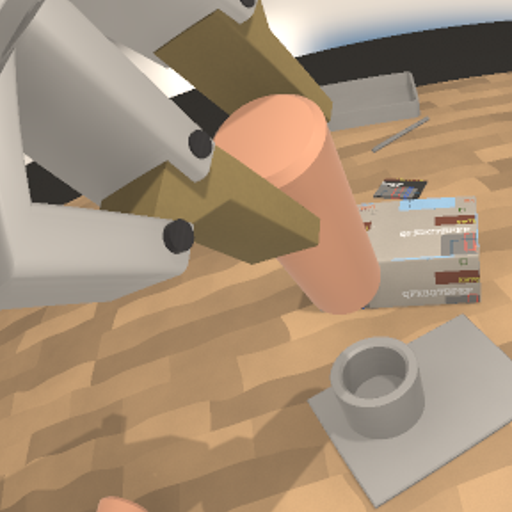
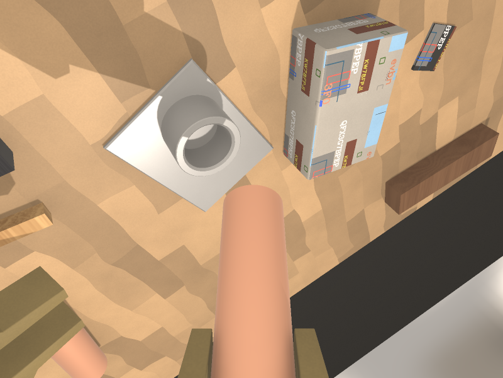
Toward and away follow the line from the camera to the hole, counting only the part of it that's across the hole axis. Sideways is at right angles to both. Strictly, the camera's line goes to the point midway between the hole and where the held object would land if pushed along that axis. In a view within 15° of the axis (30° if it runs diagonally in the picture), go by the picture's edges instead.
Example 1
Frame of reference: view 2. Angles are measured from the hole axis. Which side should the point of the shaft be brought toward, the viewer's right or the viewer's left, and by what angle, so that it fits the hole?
The viewer's left, 26°

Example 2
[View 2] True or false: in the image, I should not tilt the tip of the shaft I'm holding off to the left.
False

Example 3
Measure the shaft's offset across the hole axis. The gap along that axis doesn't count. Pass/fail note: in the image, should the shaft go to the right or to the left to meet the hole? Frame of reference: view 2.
To the left

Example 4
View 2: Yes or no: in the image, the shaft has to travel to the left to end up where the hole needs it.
Yes
